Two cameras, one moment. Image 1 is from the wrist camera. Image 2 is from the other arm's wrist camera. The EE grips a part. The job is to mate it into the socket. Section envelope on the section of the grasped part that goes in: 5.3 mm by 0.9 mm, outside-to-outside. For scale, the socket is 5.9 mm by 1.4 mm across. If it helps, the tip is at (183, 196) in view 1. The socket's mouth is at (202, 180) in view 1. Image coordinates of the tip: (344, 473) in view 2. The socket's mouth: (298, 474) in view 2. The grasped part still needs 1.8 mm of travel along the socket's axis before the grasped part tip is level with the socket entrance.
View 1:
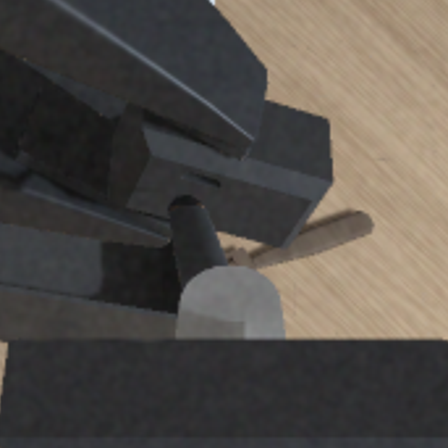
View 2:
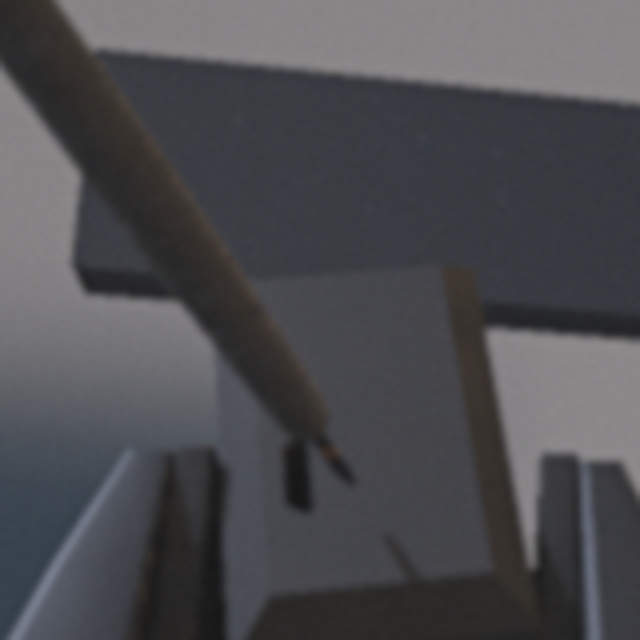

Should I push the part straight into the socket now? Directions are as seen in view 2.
No. Tilt the part's back end 22 degrees right, pivoting on its tip. Turn it 20 degrees clockwise, as seen from its back end. Move the part 2.6 mm left and 1.9 mm away from the camera. Then push it straight in.
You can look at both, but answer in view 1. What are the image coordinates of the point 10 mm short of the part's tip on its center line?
(192, 230)
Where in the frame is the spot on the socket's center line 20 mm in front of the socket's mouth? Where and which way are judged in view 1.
(200, 288)
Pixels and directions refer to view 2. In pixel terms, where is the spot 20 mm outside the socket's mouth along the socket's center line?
(260, 190)
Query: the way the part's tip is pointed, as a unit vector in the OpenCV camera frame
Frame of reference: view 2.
[0.32, 0.57, 0.76]
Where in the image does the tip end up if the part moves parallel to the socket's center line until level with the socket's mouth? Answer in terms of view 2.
(347, 495)
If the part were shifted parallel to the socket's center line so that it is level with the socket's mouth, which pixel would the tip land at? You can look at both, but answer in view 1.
(184, 187)
